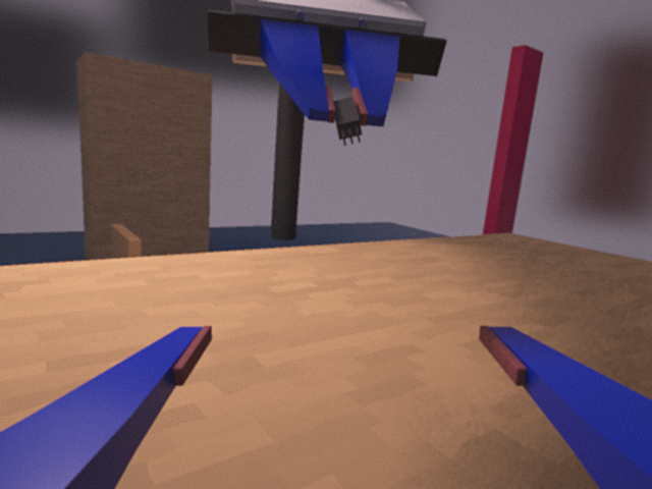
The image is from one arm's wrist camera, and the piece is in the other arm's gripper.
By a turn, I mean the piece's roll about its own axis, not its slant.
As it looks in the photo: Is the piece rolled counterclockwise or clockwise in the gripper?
counterclockwise
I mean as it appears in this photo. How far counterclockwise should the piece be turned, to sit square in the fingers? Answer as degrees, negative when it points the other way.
-19.4
